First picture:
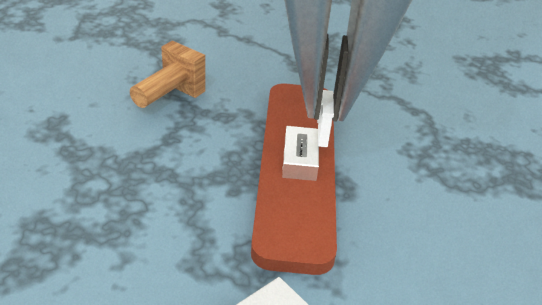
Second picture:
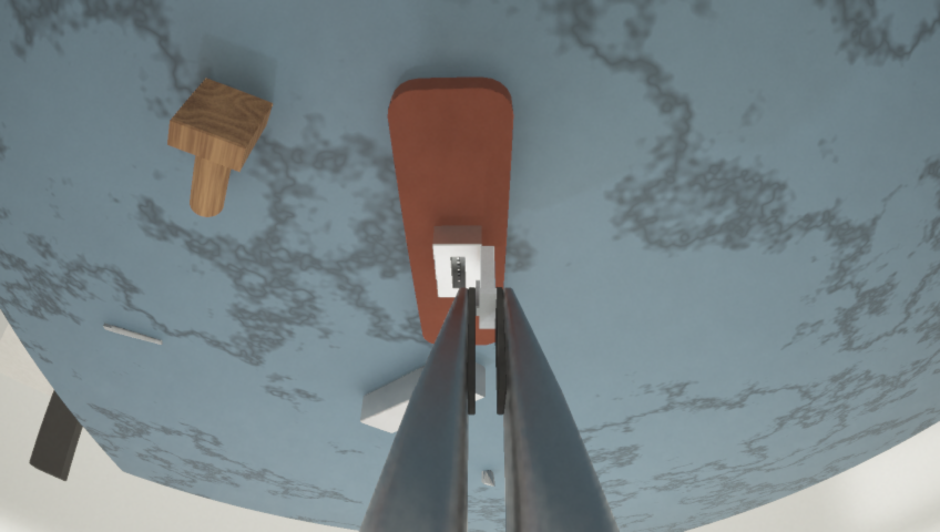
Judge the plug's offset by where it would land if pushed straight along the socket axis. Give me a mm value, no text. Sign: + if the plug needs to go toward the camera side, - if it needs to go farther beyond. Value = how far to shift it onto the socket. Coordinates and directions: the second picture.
-7.0
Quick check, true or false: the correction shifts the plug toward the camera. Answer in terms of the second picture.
False
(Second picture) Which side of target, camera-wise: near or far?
Near.
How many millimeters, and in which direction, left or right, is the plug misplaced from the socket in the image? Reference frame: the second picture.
9.5 mm, right
